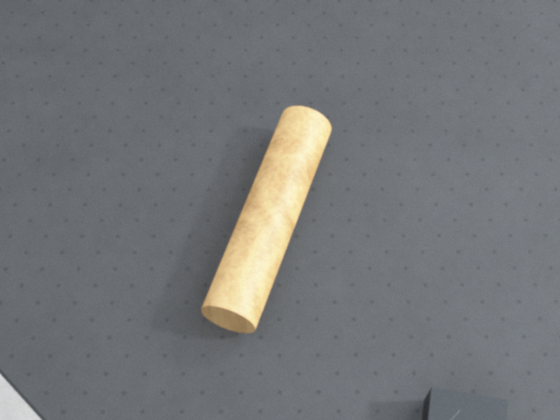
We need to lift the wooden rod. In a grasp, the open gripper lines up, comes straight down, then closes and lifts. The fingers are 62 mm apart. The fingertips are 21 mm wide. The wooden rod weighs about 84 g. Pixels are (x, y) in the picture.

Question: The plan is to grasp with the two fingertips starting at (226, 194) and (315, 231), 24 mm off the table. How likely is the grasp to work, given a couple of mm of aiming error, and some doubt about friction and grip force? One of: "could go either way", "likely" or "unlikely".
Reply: could go either way
